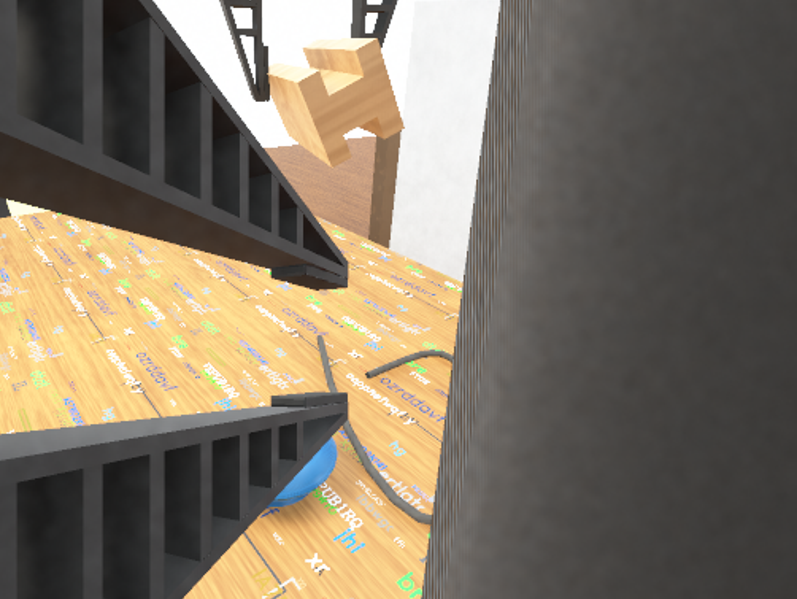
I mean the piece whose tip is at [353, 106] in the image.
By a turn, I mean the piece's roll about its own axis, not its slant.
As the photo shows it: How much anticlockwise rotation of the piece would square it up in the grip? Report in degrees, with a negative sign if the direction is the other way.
-25
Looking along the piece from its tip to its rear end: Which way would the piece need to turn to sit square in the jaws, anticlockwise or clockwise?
Clockwise
